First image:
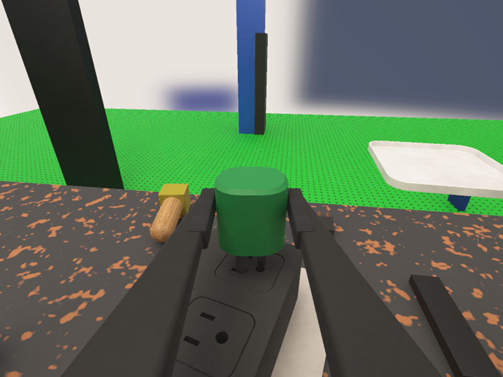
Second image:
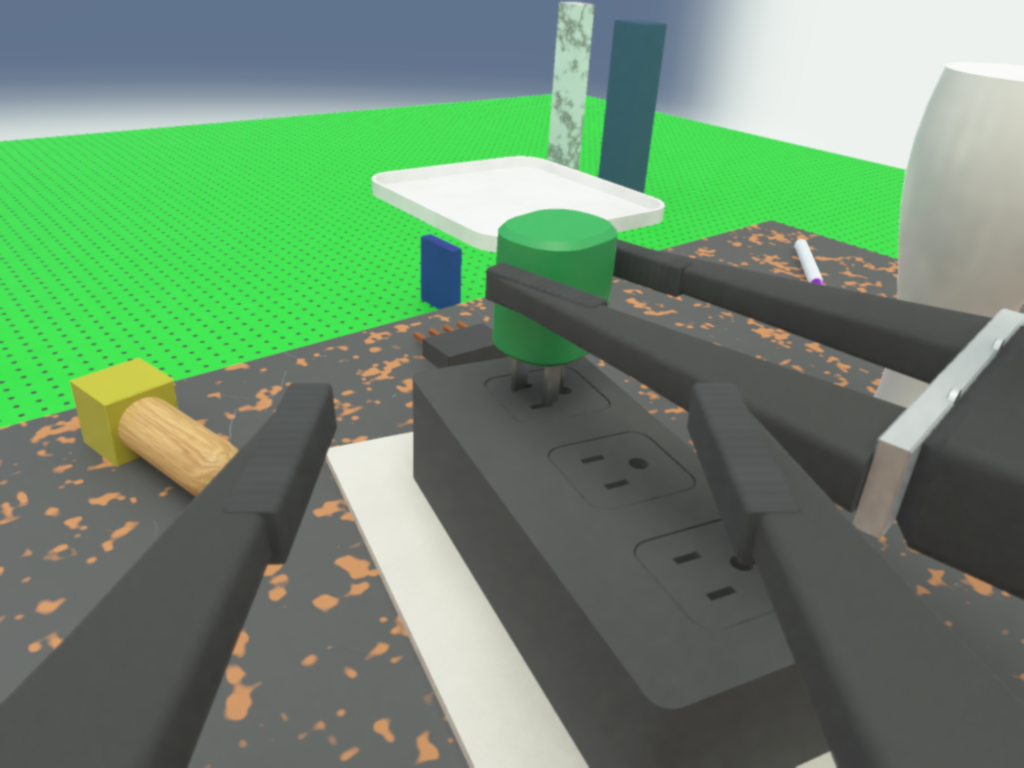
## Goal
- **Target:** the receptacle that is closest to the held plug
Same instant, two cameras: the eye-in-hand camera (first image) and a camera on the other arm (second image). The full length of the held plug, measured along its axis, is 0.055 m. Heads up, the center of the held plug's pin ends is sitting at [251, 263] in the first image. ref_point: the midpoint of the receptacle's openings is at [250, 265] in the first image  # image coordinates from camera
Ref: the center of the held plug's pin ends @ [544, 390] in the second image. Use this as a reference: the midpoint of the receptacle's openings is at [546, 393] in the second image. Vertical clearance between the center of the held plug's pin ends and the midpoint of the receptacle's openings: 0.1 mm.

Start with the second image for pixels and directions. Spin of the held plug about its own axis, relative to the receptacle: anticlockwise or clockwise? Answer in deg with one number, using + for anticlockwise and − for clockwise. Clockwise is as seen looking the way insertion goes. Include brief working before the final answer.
Across its tip, its midline runs from [527, 383] to [562, 399]
Matched to the receptacle, that would run from [534, 380] to [555, 401]
So it's rolled about 23° anticlockwise
Answer: +23
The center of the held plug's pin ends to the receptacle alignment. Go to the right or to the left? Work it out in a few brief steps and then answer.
Tip at [544, 390], receptacle at [546, 393]
Gap along the axis ≈ 0.1 mm
Pushed straight in, it lands at [544, 391]
Its miss has a component of 2.3 px to the left
Scale that way ≈ 3.15 px/mm
Offset = 2.3 / 3.15 = 0.7 mm
Answer: right
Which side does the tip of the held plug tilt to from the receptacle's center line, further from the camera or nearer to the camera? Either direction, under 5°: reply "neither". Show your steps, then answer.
If it were straight, the held plug would be seen about 61° from end-on
It's seen about 61° from end-on
Its rear end leans 61 - 61 = 0°
Answer: neither
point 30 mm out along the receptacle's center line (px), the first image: [250, 221]
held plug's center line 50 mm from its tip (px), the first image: [251, 185]
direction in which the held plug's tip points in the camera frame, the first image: [0.00, 0.89, 0.46]
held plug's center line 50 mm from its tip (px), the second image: [557, 239]
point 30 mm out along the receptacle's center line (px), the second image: [554, 306]
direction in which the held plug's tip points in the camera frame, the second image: [-0.06, 0.88, 0.48]
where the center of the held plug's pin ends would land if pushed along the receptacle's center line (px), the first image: [251, 264]
